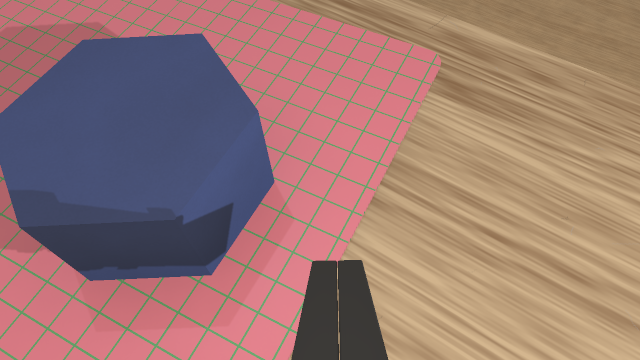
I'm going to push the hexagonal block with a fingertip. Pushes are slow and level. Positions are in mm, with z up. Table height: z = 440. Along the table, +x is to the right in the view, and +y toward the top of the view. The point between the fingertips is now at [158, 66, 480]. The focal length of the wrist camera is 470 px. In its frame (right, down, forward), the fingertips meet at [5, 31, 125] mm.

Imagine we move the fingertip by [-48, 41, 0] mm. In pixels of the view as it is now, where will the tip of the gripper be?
[182, 169]

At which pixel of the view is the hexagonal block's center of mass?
[146, 156]

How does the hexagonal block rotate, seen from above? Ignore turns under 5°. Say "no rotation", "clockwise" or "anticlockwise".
no rotation

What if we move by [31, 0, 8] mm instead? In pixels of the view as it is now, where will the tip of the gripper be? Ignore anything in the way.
[460, 283]
